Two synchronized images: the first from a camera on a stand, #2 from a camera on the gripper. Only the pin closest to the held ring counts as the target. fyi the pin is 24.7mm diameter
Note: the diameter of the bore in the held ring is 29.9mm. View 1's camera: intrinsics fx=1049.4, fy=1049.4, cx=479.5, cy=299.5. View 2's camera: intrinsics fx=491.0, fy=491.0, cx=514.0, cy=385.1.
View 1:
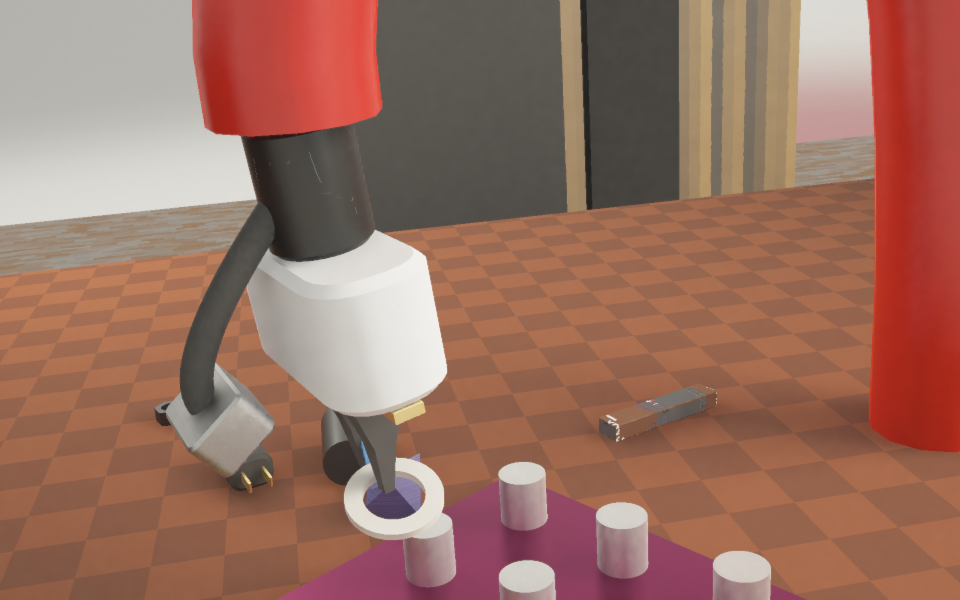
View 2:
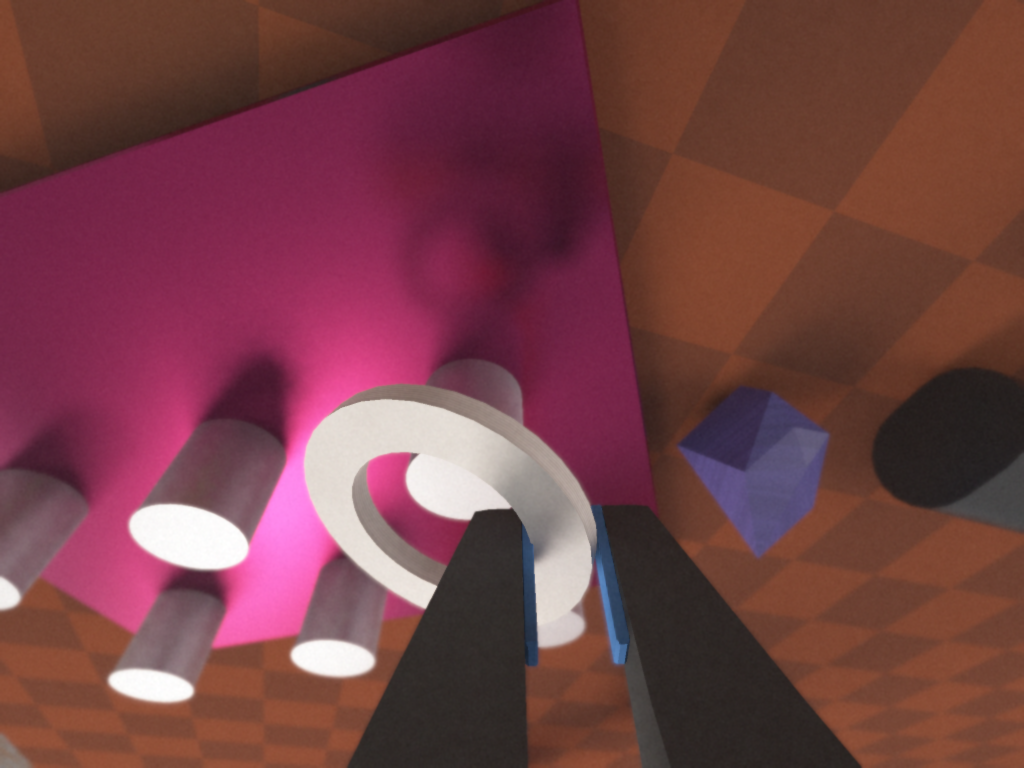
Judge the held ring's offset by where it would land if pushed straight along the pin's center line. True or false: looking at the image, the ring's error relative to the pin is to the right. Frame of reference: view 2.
False
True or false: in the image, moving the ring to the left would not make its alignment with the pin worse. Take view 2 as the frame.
False
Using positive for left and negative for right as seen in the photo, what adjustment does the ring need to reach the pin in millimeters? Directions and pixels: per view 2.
-3 mm
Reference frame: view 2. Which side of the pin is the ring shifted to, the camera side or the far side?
The camera side, 16 mm.
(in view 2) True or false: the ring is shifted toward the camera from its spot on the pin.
True
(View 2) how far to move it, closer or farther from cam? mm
farther, 16 mm
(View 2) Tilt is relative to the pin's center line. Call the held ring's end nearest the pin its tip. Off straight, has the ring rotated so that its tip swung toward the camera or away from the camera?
Away from the camera
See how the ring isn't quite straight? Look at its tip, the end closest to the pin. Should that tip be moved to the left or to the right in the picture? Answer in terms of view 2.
Left
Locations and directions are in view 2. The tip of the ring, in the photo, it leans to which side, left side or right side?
right
